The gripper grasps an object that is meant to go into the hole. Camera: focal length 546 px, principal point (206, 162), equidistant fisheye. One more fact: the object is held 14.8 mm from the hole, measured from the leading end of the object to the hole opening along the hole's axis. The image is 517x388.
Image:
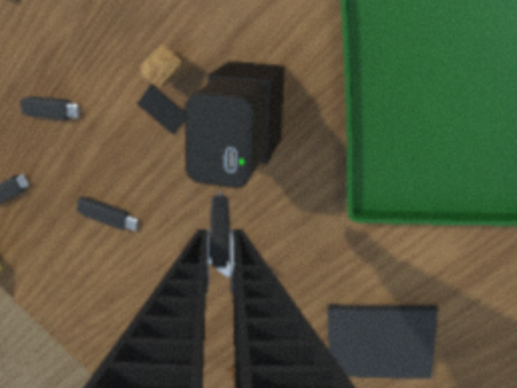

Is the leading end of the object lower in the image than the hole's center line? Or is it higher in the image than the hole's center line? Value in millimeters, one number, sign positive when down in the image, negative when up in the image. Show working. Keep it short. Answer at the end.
Tip at (219, 201), hole at (230, 160)
Gap along the axis ≈ 14.8 mm
Pushed straight in, it lands at (230, 186)
Its miss has a component of 26.6 px down in the image
Scale that way ≈ 2.29 px/mm
Offset = 26.6 / 2.29 = 11.6 mm
So: 11.6
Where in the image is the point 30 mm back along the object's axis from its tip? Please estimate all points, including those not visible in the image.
(219, 240)
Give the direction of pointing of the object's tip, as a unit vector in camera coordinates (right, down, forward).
[0.02, -0.36, 0.93]
